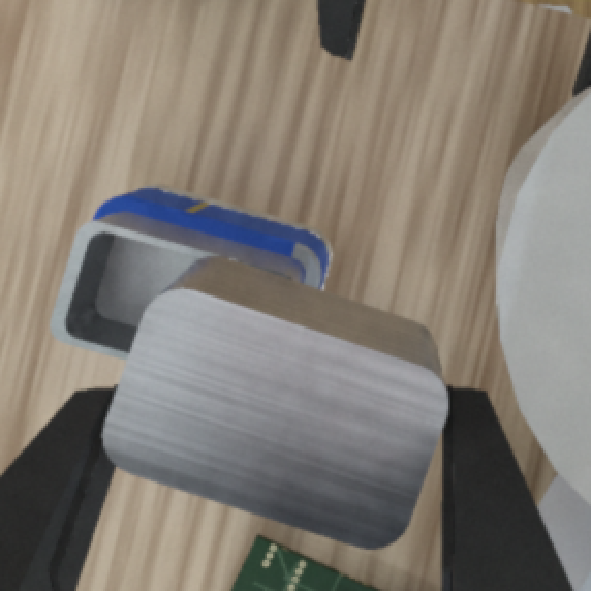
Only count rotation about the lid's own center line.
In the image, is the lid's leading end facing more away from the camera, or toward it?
Away
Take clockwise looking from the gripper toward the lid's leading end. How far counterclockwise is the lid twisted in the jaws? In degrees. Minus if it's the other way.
-19
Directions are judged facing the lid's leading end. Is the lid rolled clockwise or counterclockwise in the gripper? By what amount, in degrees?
19 degrees counterclockwise
